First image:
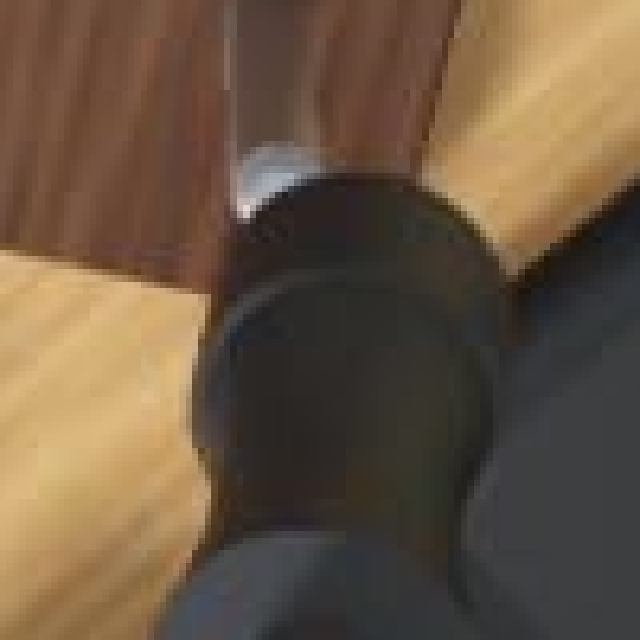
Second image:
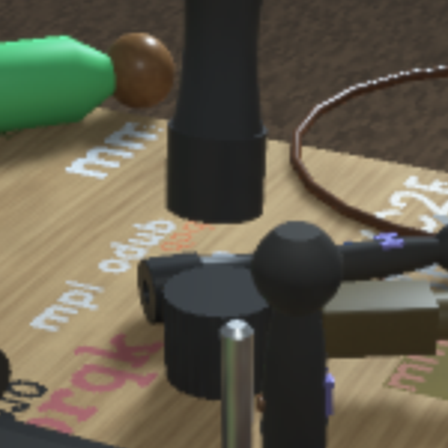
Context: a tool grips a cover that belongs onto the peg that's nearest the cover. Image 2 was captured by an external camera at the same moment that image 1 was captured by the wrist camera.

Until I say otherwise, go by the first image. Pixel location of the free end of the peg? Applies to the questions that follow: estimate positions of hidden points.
[280, 195]
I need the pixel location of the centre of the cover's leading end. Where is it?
[360, 308]
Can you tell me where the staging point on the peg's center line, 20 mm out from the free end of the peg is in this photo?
[289, 305]
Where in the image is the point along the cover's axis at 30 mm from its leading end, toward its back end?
[326, 593]
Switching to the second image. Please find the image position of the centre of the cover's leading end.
[214, 210]
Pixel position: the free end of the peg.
[236, 324]
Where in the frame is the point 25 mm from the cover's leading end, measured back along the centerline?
[221, 39]
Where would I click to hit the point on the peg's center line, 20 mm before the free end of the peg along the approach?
[236, 205]
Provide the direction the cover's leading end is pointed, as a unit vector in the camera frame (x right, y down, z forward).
[-0.09, 0.85, 0.51]
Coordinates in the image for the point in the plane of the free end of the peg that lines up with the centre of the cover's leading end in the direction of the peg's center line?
[215, 327]
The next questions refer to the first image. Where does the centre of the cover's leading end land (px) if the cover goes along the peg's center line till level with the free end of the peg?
[343, 198]
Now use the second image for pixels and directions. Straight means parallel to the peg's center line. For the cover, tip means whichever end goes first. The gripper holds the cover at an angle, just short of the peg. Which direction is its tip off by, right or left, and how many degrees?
Left, 3 degrees
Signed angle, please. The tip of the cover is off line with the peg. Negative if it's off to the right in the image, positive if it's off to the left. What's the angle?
3°
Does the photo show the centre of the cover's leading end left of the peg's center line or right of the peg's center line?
Left
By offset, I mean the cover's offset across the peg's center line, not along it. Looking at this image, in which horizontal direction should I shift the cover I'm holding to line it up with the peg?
To the right.
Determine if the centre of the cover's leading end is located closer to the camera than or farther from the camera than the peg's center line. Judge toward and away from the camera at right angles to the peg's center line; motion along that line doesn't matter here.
Closer
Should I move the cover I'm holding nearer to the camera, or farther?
I should move it farther.
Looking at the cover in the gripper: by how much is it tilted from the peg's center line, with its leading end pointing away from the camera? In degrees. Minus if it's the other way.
-7
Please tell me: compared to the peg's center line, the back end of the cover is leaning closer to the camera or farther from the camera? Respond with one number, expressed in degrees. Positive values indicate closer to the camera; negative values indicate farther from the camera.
-7
